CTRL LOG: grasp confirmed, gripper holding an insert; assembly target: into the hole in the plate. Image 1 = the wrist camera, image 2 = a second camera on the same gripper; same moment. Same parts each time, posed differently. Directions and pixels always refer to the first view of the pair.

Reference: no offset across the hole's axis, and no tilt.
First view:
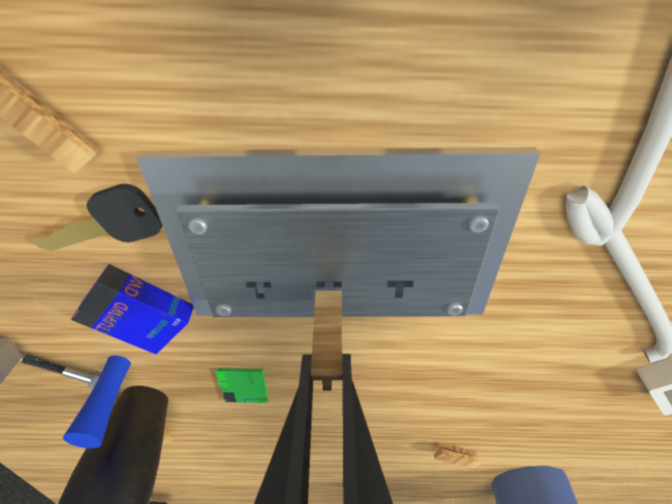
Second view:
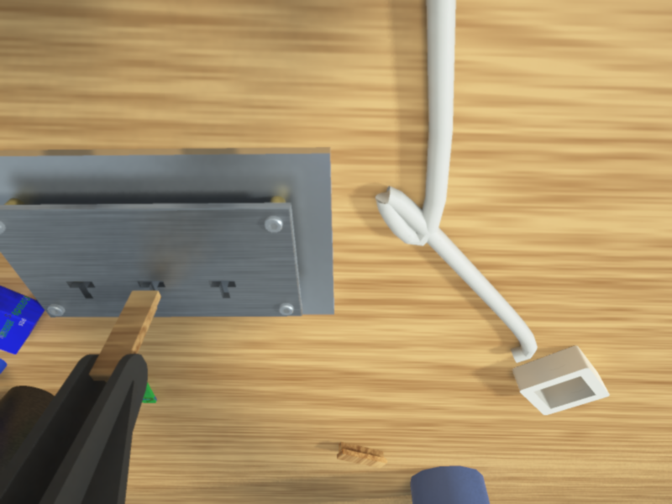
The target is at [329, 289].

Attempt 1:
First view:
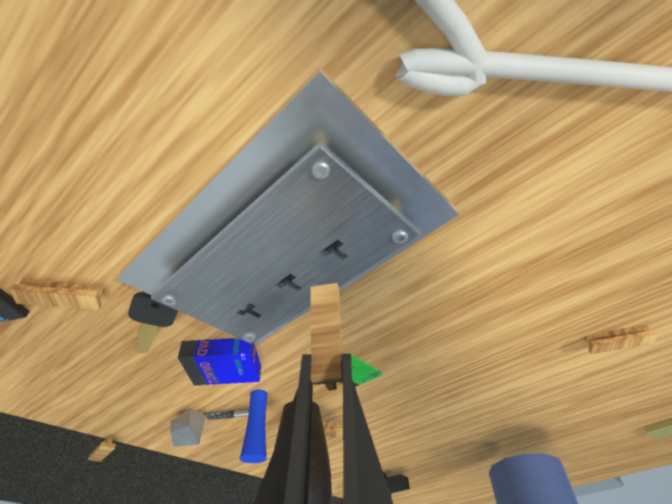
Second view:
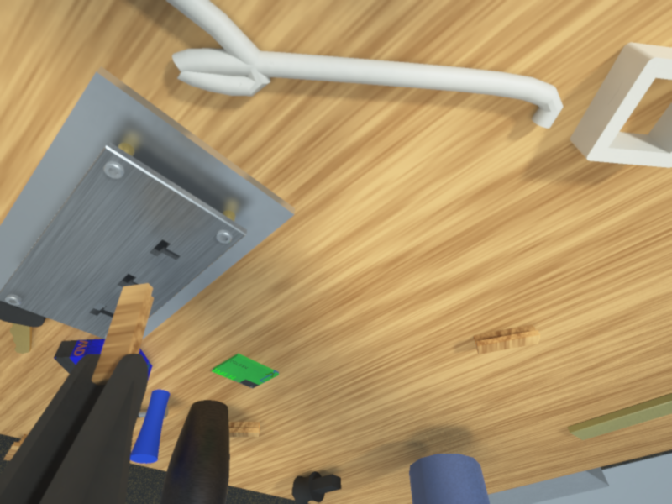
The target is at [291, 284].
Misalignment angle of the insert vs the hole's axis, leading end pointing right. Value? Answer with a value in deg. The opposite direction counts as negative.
0.2
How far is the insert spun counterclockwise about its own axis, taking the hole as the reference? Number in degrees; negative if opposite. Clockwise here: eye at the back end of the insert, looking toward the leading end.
-32.6
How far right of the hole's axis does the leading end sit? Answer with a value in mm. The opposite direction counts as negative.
13
